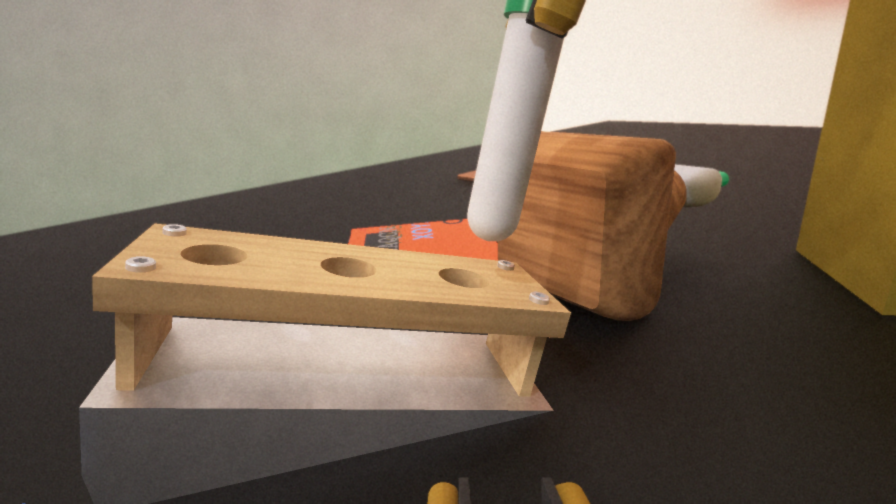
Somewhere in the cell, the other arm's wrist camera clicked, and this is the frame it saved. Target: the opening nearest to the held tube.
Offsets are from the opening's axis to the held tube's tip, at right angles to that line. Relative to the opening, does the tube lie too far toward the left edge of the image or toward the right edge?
It lies too far toward the right edge.

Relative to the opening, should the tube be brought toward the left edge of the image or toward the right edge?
It should be brought toward the left edge.

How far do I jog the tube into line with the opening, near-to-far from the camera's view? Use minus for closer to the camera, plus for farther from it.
+2 mm

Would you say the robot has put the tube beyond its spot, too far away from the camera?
No

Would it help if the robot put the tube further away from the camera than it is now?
Yes
